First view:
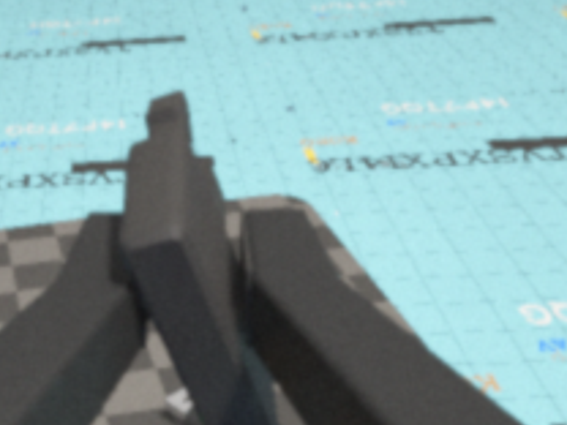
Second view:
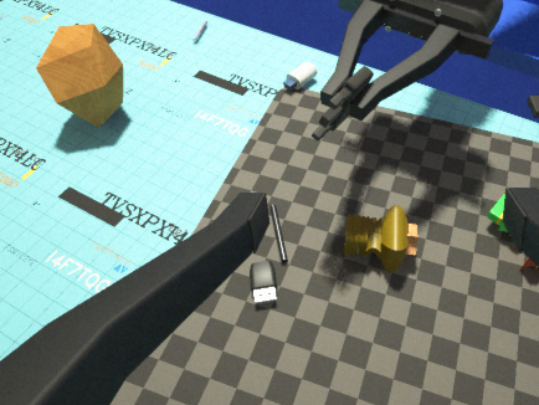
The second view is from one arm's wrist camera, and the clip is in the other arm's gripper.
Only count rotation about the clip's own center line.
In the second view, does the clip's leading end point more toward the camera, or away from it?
toward
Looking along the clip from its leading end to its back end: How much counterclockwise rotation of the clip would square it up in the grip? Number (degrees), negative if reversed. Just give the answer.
18
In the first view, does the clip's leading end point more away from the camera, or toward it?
away
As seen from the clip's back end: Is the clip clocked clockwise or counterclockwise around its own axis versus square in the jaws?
counterclockwise
